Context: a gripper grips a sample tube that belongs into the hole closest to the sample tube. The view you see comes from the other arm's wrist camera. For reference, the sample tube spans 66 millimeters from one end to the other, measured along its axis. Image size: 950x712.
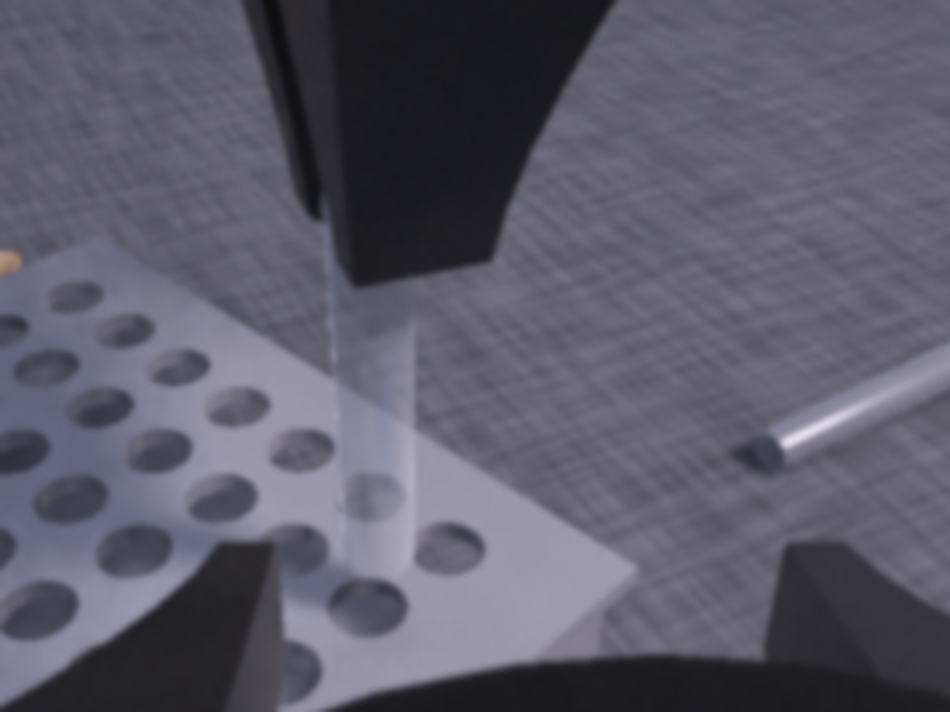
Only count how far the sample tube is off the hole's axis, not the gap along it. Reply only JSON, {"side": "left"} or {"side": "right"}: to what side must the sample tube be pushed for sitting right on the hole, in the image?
{"side": "left"}
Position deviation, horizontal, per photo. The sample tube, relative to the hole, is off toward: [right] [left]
Right
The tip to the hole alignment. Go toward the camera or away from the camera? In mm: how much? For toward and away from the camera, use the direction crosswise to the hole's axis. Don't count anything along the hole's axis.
Toward, 0.5 mm
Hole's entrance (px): [367, 606]
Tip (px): [378, 557]
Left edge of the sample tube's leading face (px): [347, 558]
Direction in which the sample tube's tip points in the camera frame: [-0.01, 0.72, 0.69]
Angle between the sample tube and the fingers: 0 degrees
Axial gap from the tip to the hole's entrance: 8.6 mm
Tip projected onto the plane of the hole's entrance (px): [379, 603]
